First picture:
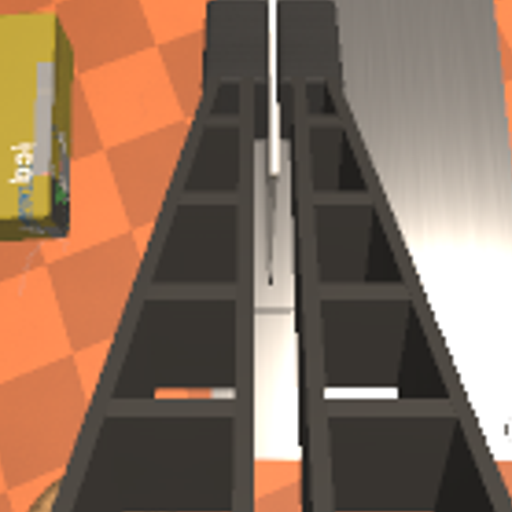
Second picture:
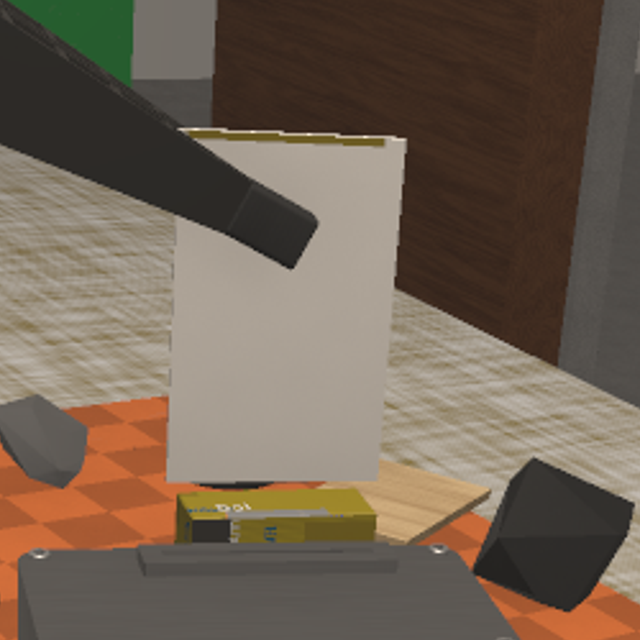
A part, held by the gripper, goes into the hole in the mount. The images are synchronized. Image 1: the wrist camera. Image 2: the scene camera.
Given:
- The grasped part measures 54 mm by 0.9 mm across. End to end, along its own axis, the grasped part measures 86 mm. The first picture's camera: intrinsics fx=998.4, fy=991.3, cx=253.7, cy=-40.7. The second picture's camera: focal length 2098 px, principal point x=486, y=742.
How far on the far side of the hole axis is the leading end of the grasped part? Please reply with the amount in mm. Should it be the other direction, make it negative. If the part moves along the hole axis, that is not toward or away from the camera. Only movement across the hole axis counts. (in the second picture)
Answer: 0.0
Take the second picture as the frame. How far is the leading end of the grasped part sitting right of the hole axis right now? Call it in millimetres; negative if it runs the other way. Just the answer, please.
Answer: -0.2
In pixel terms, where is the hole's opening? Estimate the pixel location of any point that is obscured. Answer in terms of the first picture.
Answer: x=266, y=163
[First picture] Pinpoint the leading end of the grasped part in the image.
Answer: x=267, y=142
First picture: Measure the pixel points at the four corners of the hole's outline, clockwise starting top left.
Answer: x=262, y=55, x=270, y=55, x=271, y=281, x=263, y=281
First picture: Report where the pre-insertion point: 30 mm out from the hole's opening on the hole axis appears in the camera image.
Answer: x=268, y=127
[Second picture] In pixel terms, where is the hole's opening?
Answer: x=269, y=551
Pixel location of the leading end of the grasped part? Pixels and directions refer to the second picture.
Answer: x=273, y=481
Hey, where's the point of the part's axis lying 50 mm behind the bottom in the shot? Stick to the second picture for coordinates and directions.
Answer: x=284, y=285
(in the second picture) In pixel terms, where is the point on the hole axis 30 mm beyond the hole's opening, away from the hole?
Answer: x=276, y=440
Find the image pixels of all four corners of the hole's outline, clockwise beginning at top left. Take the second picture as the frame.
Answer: x=163, y=551, x=370, y=549, x=372, y=551, x=164, y=554
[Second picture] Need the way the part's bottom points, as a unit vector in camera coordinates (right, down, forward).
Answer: [-0.10, 0.89, 0.45]
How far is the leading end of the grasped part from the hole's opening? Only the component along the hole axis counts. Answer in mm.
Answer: 19.0 mm
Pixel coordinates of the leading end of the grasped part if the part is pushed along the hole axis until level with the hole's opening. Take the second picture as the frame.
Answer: x=268, y=551
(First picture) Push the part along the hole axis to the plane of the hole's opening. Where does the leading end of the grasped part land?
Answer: x=266, y=163
